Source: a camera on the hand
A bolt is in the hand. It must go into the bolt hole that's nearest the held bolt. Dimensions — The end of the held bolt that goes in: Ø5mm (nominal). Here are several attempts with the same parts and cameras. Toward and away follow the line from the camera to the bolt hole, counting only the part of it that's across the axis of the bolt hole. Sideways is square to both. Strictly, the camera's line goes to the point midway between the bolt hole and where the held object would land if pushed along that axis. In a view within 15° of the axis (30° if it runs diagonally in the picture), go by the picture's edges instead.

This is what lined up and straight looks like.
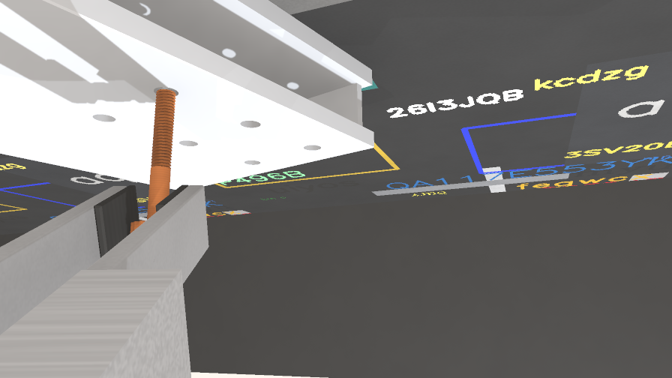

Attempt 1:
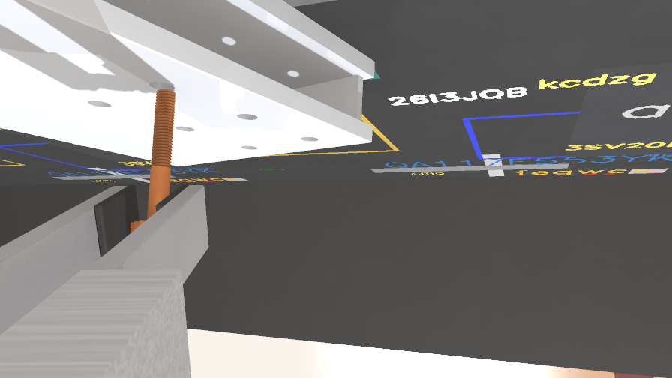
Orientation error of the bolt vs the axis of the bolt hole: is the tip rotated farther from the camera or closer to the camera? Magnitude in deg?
farther, 5.4 degrees
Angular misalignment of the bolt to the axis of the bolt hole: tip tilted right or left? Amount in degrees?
left, 1.4 degrees
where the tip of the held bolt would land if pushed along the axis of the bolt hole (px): x=166, y=89
